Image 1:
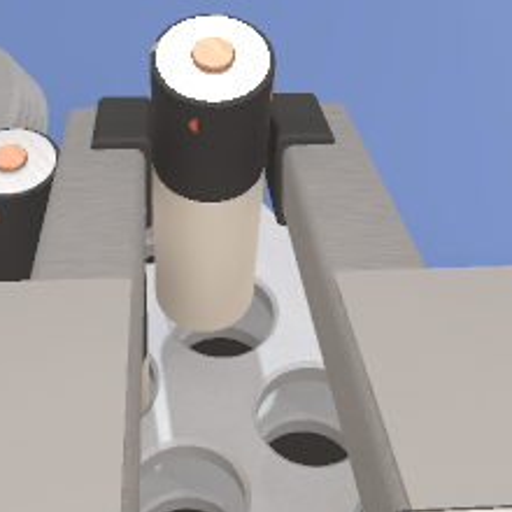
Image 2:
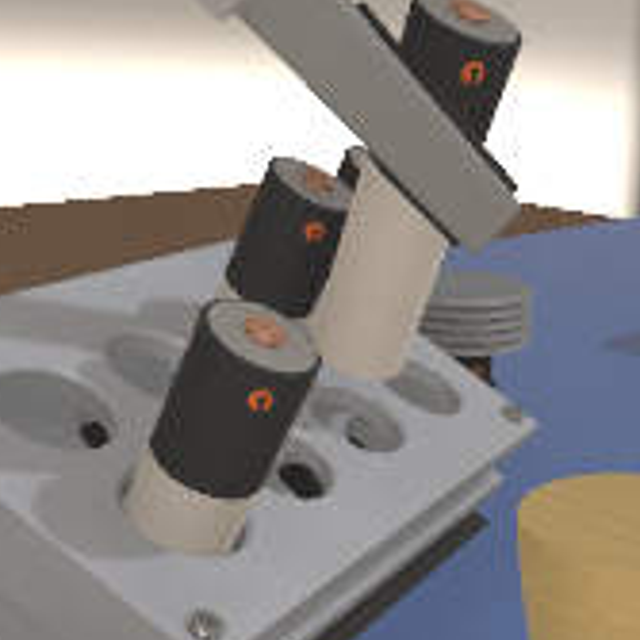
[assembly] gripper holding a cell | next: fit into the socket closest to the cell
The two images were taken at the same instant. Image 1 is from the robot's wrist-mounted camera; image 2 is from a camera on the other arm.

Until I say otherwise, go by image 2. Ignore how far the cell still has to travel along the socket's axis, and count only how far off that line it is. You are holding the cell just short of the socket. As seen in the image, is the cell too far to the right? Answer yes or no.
No

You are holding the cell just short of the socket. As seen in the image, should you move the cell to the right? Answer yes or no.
Yes

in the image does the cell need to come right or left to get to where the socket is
right

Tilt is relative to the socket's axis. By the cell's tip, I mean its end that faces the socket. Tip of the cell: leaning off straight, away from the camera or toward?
Away

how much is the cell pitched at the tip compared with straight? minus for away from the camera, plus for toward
-6°

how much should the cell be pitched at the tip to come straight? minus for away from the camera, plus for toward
+6°

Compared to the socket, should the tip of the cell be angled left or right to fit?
Left.

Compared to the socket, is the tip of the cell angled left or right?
Right.
